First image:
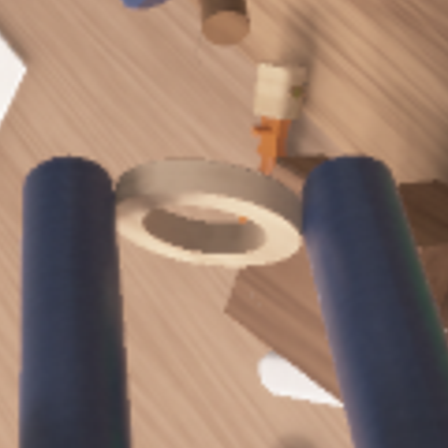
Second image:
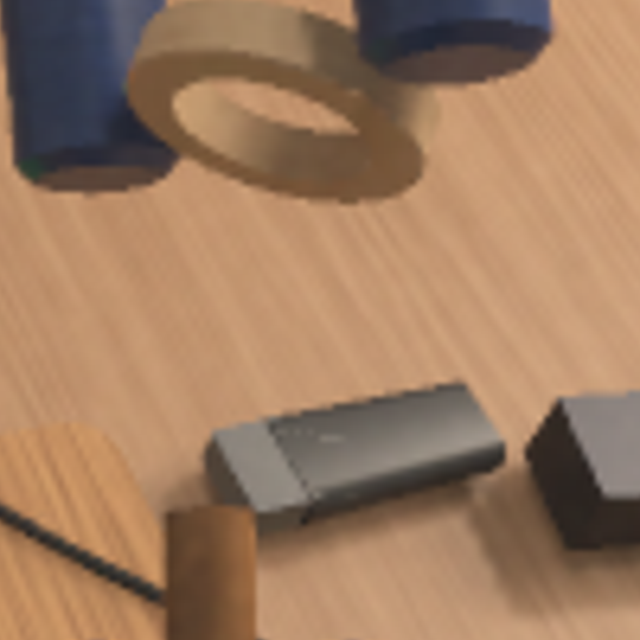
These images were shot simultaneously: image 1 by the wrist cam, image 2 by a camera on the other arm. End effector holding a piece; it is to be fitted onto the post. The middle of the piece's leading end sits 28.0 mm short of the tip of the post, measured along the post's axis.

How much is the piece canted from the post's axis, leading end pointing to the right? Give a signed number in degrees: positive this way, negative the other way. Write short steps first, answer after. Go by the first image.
Leading end at (208, 198)
10 mm back along its center line: (198, 275)
If it were straight, that would be at (217, 265)
The difference has a component of 20.0 px to the left
At about 8.56 px/mm, that's 20.0 / 8.56 = 2.3 mm
Its tail end leans asin(2.3 / 10) = 13° that way, so its leading end points to the right
Final answer: 13
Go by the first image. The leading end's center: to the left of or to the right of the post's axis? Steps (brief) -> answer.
Leading end at (208, 198), post at (226, 29)
Gap along the axis ≈ 28.0 mm
Pushed straight on, it lands at (188, 40)
Its miss has a component of 39.3 px to the left
Scale that way ≈ 7.31 px/mm
Offset = 39.3 / 7.31 = 5.4 mm
Final answer: left
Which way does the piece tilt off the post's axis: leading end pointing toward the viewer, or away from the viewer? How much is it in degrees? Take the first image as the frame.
toward, 15°
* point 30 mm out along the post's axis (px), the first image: (253, 199)
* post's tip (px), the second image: (208, 513)
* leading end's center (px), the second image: (271, 132)
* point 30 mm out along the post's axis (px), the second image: (200, 117)
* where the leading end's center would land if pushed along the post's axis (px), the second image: (280, 508)
